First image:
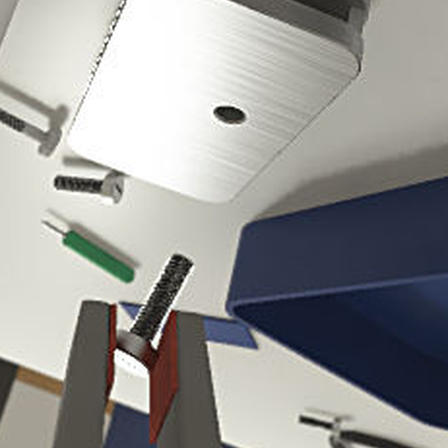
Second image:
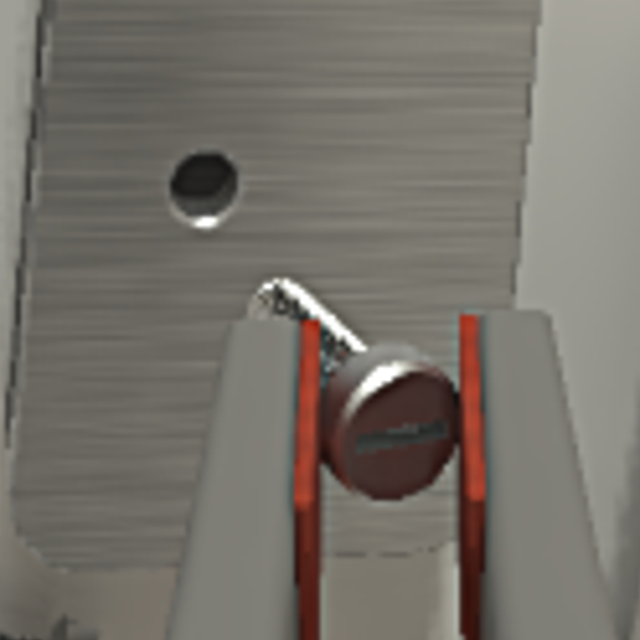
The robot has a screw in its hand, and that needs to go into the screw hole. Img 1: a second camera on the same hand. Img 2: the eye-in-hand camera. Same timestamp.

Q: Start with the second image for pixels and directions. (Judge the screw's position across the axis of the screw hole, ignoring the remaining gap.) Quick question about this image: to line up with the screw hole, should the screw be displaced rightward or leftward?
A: It should be displaced leftward.

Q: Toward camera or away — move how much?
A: 1.9 mm away from the camera.

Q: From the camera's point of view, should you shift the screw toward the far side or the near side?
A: The far side

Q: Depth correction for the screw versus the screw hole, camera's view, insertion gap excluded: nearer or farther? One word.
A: farther

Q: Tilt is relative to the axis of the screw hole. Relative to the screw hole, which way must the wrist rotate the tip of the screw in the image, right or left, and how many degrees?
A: Right, 13 degrees
